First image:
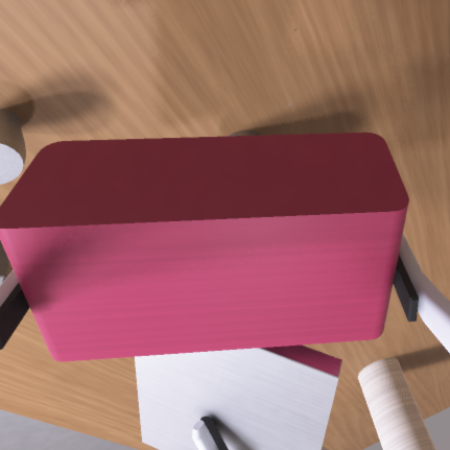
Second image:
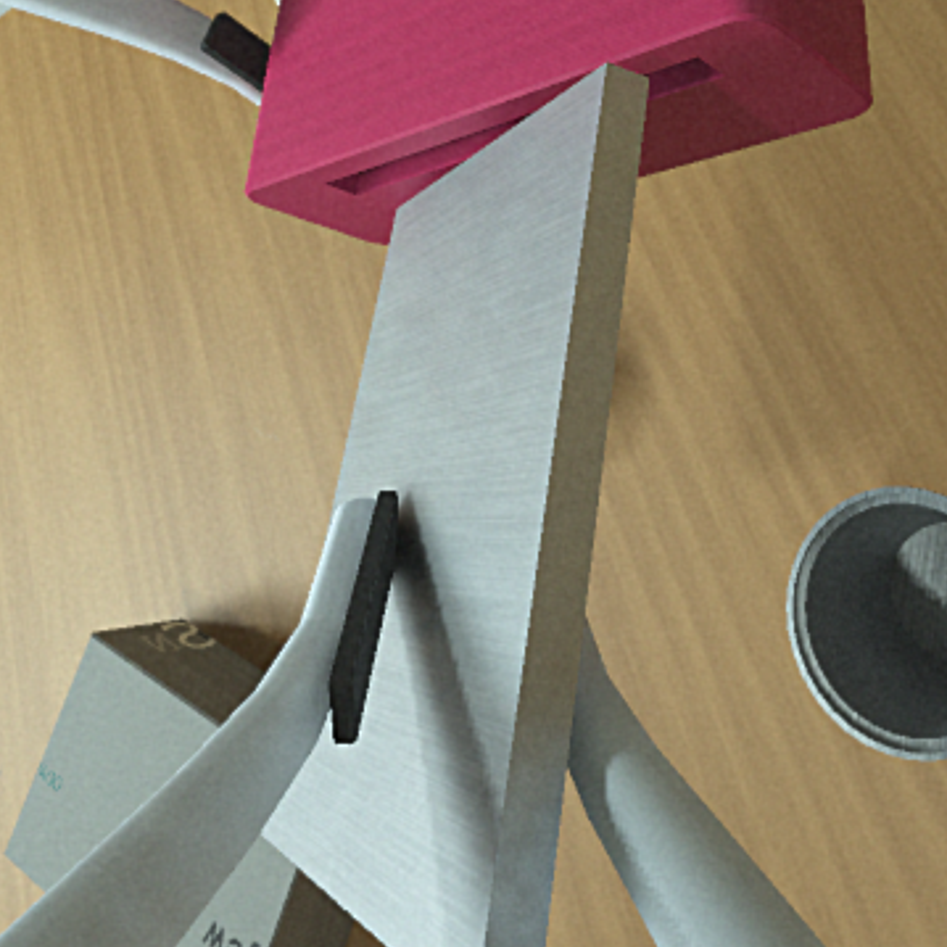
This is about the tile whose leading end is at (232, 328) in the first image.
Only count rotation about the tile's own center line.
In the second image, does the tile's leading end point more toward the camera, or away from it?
Away
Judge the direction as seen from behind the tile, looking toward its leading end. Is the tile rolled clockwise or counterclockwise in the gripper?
Clockwise
